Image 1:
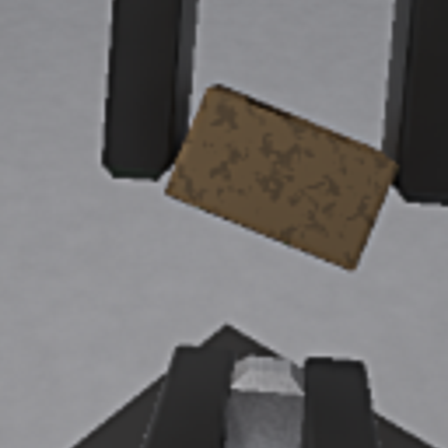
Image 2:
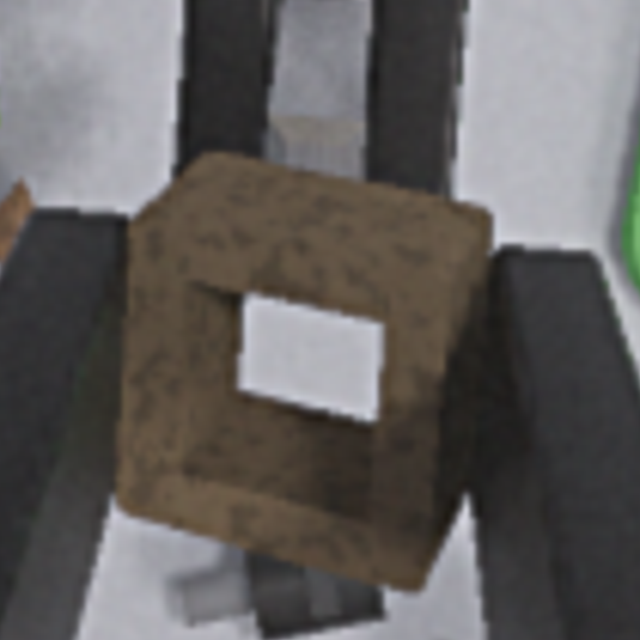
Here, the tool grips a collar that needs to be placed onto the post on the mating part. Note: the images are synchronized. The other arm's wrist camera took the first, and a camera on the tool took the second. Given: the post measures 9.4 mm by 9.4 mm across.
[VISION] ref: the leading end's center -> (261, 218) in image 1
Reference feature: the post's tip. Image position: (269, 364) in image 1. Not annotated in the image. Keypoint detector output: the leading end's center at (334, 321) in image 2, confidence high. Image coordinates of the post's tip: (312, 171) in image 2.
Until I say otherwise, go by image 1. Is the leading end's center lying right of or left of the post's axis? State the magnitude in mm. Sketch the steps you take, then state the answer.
Leading end at (261, 218), post at (269, 364)
Gap along the axis ≈ 18.2 mm
Pushed straight on, it lands at (250, 347)
Its miss has a component of 20.1 px left
Scale that way ≈ 7.35 px/mm
Offset = 20.1 / 7.35 = 2.7 mm
Final answer: 2.7 mm left

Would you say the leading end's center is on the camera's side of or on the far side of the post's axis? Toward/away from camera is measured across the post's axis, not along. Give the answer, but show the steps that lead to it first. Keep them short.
Image 1: leading end at (261, 218), post at (269, 364)
Image 2: leading end at (334, 321), post at (312, 171)
Let g be the gap along the axis, d the offset away from image 1's camera, and s the offset to the right in image 1
s ≈ -2.7 mm
In image 1 it looks 19.3 mm out along the axis: 0.95 g + 0.32 d = 19.3
In image 2 it looks 12.2 mm out along the axis: 0.34 g + 0.94 d + 0.01 s = 12.2
Solving: g = 18.1 mm, d = 6.4 mm
Final answer: far side

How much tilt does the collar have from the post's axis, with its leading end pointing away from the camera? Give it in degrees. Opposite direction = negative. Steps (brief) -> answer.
If it were straight, the collar would be seen about 79° from end-on
It's seen about 81° from end-on
Its tail end leans 81 - 79 = 2° away from the camera, so its leading end points towards the camera
Final answer: -2

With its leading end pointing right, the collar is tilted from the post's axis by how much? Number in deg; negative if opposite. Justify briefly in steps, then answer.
Leading end at (261, 218)
10 mm back along its center line: (288, 151)
If it were straight, that would be at (267, 146)
The difference has a component of 22.1 px right
At about 7.28 px/mm, that's 22.1 / 7.28 = 3.0 mm
Its tail end leans asin(3.0 / 10) = 17° that way, so its leading end points left
Final answer: -17

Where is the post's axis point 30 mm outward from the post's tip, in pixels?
(288, 140)

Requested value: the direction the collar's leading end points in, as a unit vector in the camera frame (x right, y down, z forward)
[-0.38, 0.92, 0.03]

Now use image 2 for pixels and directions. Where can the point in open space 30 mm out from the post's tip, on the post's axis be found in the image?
(302, 305)

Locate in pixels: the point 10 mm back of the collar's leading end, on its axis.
(294, 374)

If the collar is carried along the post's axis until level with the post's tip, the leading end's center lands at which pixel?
(337, 239)

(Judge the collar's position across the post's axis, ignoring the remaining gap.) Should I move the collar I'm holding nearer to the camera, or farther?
I should move it nearer.

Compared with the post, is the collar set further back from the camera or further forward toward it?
Further back

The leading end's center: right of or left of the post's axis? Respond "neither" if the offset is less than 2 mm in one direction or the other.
right

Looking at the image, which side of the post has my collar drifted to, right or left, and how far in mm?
Right, 2.6 mm
